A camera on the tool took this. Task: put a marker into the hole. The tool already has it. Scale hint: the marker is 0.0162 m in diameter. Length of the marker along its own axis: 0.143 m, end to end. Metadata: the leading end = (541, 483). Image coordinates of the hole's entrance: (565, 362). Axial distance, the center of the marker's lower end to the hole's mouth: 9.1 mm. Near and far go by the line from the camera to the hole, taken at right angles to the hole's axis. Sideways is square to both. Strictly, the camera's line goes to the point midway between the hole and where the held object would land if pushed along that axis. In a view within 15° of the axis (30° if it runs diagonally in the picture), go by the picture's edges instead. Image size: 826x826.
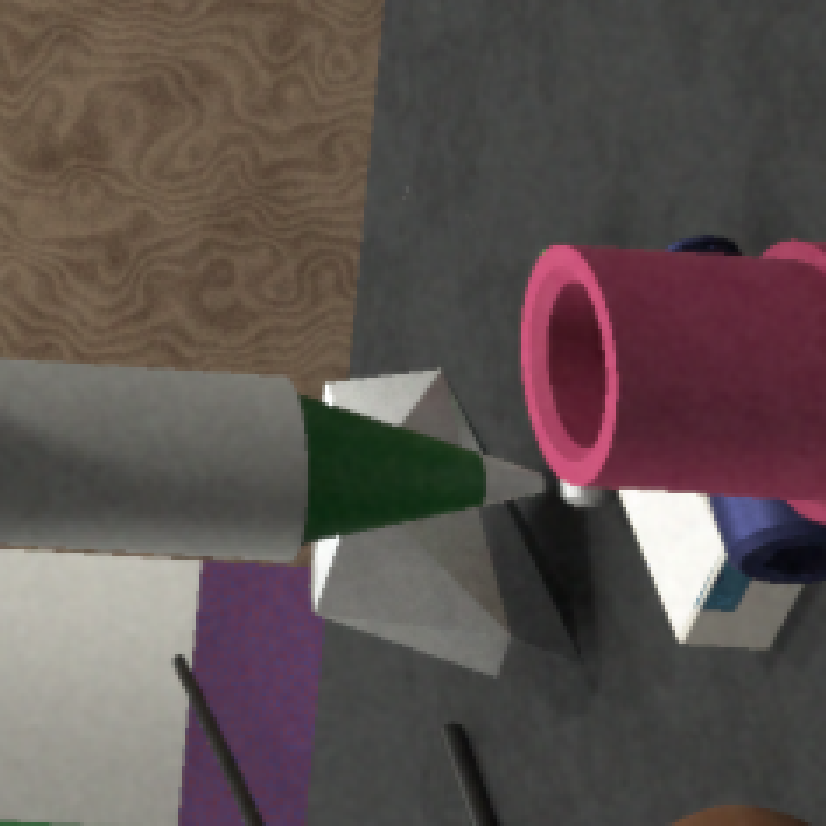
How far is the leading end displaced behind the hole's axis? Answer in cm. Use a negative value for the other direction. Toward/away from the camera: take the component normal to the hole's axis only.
-1.37
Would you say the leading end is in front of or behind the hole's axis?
In front
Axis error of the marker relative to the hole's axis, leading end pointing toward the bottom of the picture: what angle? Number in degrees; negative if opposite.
0
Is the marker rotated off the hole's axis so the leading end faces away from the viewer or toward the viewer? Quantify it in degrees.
0°
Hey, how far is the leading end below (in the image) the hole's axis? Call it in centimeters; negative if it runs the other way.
1.15
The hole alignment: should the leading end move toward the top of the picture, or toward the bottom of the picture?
Up
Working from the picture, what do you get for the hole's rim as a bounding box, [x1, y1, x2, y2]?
[534, 280, 600, 447]
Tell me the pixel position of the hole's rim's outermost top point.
(559, 280)
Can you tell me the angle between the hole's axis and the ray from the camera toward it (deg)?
67
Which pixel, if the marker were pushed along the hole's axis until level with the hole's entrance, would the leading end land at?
(633, 488)
